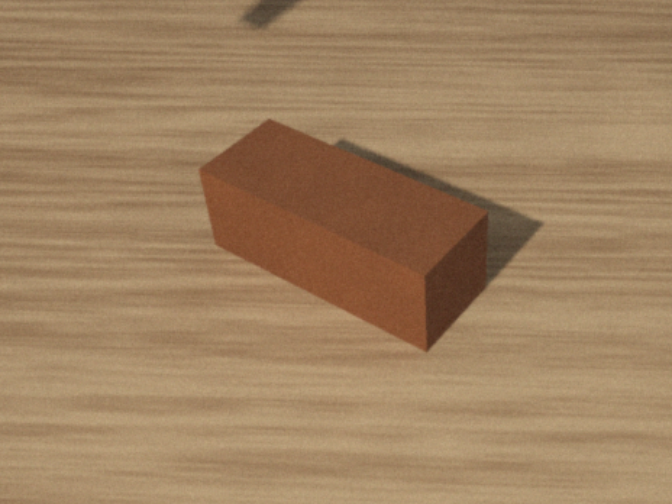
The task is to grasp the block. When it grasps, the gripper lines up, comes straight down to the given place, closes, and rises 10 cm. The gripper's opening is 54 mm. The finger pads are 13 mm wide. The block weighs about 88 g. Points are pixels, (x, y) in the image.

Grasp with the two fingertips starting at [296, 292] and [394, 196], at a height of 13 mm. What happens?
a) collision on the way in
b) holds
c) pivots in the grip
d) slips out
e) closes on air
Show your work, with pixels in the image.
Way in: clear.
The fingers overlap it by 20 mm from their tips.
Width at the pads: 33 mm
Once gripped, the pads press on it head-on.
Weight: about 88 g
Center of mass: [343, 229], 3 mm horizontally from the middle of where it's gripped
The pads can hold that.
Answer: b
